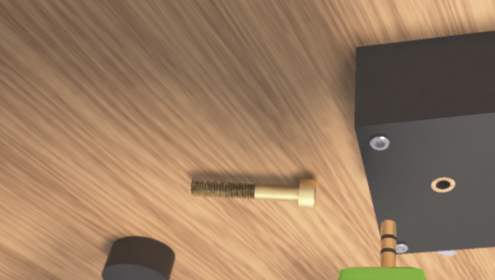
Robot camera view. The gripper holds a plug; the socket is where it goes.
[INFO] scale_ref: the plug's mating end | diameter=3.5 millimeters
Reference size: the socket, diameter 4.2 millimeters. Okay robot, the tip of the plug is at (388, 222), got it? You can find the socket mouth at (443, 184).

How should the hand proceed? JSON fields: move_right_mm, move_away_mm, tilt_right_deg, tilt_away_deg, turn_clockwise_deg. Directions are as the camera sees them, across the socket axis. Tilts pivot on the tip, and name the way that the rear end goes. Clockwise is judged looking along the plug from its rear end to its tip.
{"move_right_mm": 14.1, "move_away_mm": 14.0, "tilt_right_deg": 2, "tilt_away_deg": 1, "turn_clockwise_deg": 0}
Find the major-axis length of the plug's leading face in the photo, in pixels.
11 px
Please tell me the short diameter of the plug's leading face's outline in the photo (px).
6 px
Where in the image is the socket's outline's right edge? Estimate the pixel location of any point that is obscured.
(450, 184)
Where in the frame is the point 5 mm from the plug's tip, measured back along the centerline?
(388, 241)
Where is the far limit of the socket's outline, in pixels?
(443, 189)
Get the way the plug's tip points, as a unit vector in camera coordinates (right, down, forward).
[0.05, -0.73, 0.69]
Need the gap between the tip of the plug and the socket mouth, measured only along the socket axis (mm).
20 mm
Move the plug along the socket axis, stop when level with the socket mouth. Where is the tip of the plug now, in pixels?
(386, 155)
